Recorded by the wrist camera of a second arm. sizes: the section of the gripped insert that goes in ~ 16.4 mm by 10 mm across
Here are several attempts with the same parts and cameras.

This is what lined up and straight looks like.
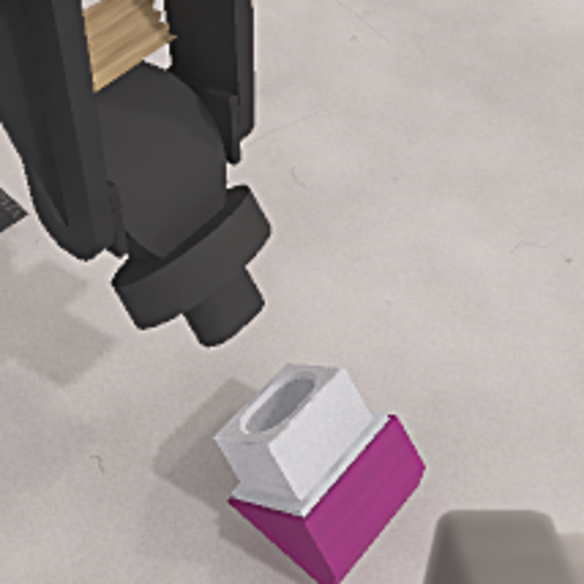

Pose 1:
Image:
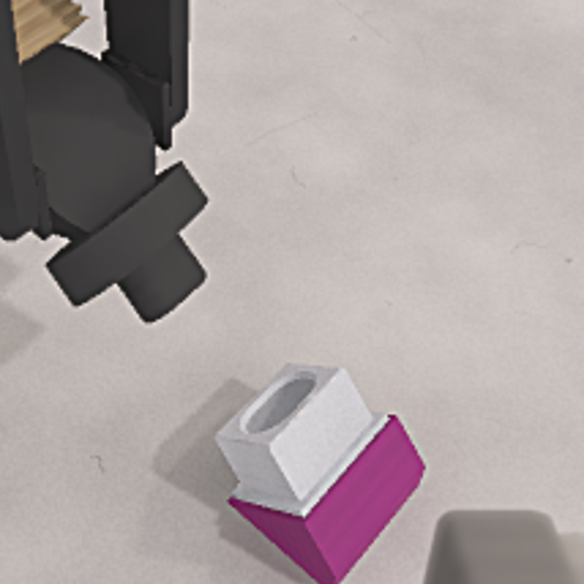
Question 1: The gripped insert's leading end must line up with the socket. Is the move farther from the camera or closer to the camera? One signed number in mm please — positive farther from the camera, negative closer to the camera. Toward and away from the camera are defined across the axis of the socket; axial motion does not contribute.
1
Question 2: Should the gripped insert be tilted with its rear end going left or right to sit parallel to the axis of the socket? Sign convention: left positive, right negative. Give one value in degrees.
-5
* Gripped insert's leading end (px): [176, 299]
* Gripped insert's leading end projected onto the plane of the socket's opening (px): [247, 421]
